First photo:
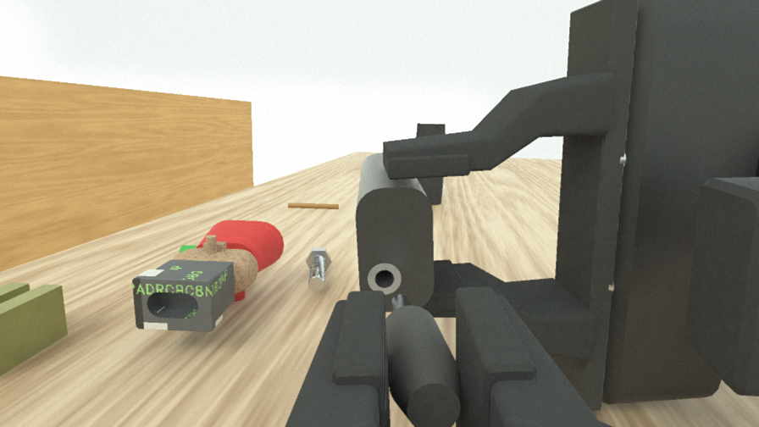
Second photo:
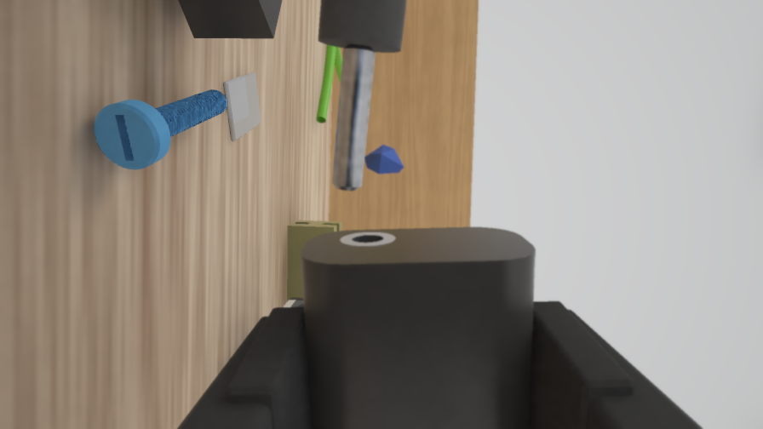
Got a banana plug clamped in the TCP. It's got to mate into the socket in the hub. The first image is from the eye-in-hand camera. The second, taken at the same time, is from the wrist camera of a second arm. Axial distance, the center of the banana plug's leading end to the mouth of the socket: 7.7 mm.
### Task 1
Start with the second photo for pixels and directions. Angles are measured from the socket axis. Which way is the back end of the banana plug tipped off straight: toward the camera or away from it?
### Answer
The back end is tipped toward the camera.
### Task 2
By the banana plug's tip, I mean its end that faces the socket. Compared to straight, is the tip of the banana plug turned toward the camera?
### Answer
No
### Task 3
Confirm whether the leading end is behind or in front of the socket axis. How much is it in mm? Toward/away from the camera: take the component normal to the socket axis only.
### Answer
in front, 2.9 mm
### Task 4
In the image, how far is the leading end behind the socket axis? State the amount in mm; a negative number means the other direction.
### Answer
-2.9
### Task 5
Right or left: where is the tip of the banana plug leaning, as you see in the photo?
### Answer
left
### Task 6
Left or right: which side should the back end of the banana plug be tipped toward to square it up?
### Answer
Left
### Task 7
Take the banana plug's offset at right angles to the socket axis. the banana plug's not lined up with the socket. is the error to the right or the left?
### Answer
to the left
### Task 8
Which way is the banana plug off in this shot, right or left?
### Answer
It's off to the left.
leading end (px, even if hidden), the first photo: (400, 302)
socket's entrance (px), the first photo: (384, 278)
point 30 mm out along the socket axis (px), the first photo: (390, 347)
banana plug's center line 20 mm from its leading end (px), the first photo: (411, 337)
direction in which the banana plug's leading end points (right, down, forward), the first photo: [-0.05, -0.11, 0.99]
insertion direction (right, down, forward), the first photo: [-0.02, -0.25, 0.97]
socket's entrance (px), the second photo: (367, 239)
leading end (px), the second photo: (346, 188)
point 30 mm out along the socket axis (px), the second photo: (359, 14)
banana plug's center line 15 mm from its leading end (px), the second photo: (357, 71)
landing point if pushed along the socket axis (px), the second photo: (348, 245)
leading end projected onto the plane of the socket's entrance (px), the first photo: (397, 288)
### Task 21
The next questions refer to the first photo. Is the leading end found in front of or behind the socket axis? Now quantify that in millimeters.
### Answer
behind, 2.7 mm
